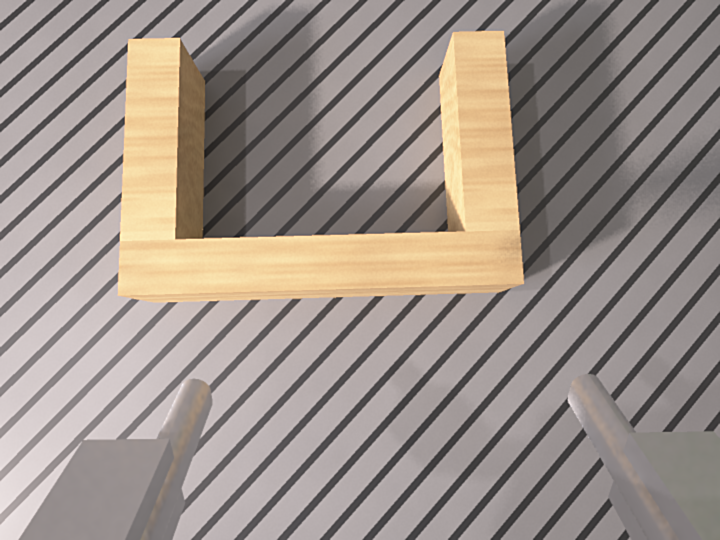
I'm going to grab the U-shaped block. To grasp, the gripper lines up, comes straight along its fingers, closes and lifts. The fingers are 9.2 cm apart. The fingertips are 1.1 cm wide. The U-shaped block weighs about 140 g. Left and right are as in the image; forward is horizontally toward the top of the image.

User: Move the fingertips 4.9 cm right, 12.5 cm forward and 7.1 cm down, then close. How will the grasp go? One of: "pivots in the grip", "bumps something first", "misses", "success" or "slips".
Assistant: success

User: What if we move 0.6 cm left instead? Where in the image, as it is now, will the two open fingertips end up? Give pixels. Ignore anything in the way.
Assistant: [188, 394] and [544, 389]

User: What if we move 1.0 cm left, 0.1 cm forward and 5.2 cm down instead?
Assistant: [226, 376] and [479, 373]

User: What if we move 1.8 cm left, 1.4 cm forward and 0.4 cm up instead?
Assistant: [139, 339] and [501, 335]

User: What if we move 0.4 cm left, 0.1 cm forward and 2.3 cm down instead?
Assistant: [222, 382] and [524, 379]

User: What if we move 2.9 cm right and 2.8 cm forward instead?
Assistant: [327, 287] and [671, 283]

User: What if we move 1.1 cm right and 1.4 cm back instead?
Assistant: [252, 452] and [613, 447]

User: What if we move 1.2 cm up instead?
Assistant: [196, 399] and [591, 395]
